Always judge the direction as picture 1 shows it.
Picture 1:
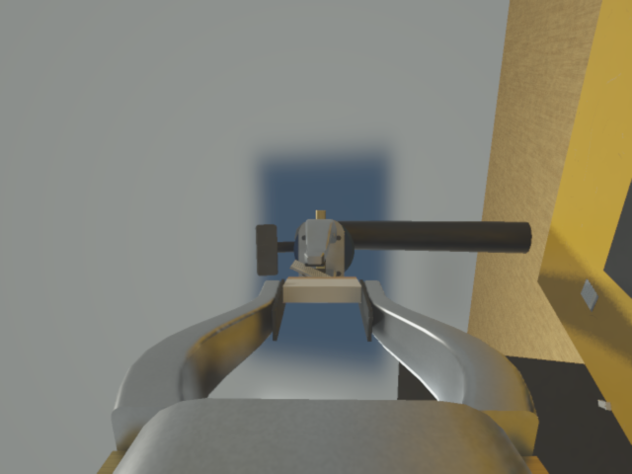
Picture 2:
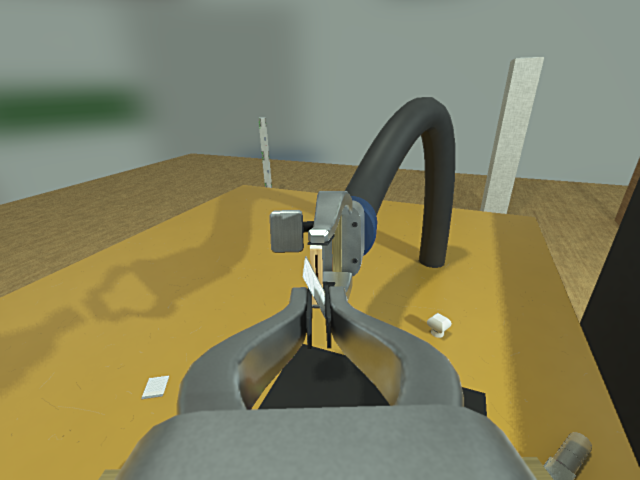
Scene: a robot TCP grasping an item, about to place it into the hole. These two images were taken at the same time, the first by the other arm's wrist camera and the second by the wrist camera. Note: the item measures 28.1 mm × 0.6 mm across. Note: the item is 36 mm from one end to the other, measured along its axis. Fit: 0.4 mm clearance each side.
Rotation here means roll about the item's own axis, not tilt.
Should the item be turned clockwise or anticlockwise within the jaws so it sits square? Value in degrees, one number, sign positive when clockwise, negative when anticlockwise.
-25

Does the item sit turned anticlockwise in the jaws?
no
